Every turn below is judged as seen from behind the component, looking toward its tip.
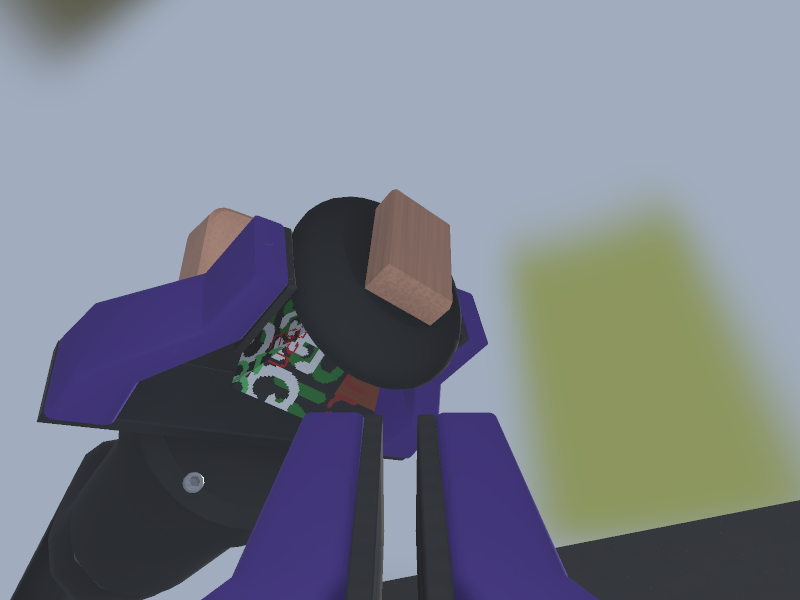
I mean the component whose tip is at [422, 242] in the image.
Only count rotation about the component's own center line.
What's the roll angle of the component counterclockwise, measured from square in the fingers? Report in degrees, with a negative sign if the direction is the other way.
16
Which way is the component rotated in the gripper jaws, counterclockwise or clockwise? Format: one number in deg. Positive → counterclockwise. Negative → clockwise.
16
